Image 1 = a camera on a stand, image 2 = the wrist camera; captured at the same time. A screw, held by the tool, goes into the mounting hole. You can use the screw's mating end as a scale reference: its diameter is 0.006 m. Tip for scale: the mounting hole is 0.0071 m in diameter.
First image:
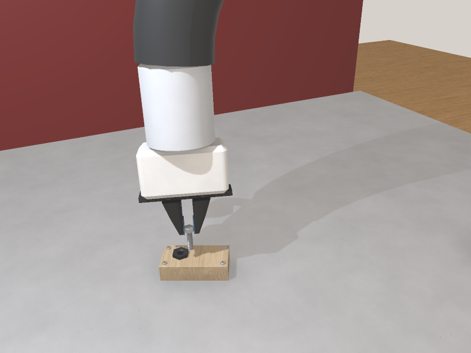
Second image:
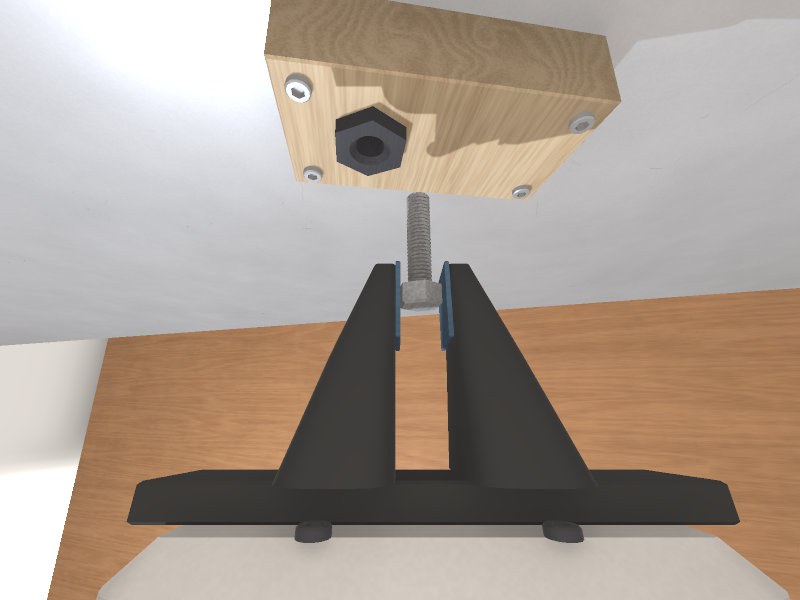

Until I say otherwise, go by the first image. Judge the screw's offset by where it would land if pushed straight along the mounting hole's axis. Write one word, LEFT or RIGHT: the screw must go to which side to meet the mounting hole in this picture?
LEFT

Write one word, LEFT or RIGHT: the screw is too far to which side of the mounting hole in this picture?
RIGHT

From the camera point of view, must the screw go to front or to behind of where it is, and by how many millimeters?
To behind, 7.6 mm
